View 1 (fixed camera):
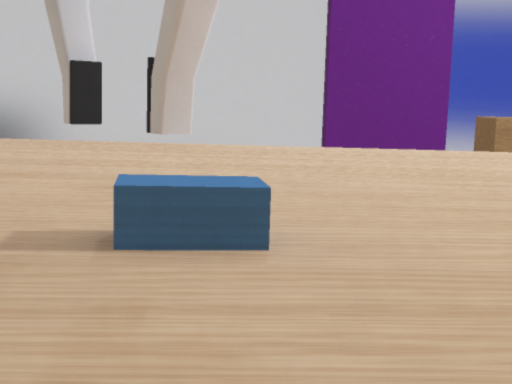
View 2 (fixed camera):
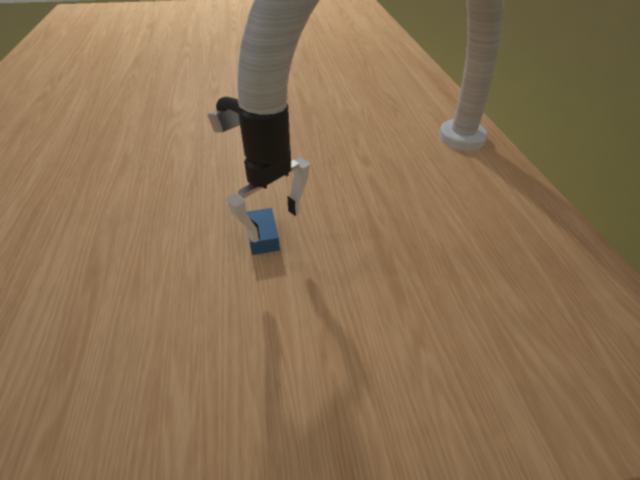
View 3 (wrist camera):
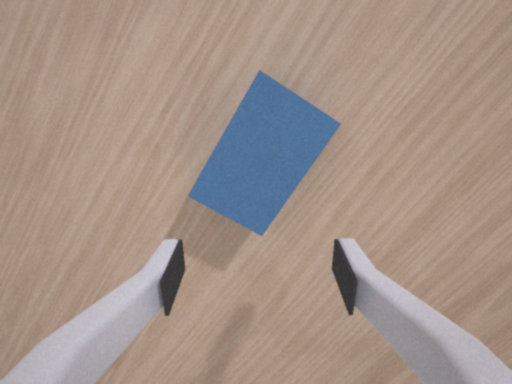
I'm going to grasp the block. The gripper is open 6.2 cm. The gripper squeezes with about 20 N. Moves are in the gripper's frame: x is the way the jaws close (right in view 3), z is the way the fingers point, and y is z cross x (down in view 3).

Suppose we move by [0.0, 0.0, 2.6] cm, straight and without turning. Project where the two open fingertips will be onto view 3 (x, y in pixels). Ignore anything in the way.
[195, 225] and [320, 224]

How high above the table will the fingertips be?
2.3 cm

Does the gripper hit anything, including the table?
No
